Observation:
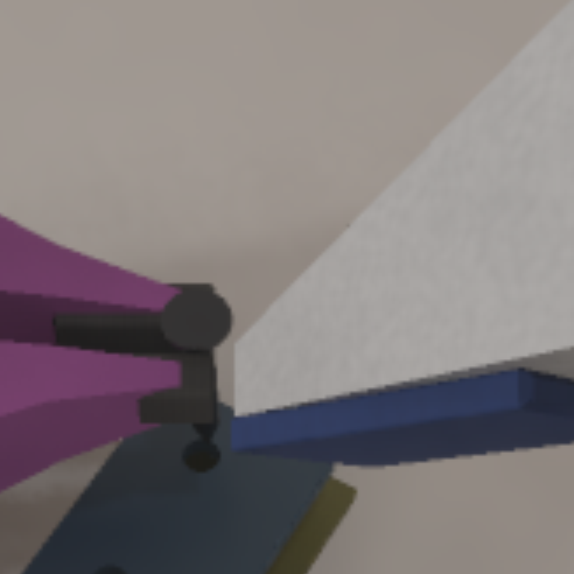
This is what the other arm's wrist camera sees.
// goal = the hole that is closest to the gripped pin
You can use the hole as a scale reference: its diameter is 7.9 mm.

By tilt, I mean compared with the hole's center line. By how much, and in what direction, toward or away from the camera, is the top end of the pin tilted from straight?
2° toward the camera
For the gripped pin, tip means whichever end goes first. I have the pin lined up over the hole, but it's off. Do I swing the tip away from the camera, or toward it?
Toward the camera.
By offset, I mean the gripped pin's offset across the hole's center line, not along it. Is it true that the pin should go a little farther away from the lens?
No
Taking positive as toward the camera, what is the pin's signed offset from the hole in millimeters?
-1.7 mm
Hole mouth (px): (201, 455)
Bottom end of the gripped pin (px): (207, 442)
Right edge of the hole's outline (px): (220, 454)
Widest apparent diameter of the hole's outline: 38 px
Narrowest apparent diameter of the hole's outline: 32 px
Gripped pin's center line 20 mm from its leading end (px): (202, 390)
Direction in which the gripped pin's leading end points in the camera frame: [0.03, 0.40, 0.92]
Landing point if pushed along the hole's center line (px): (207, 448)
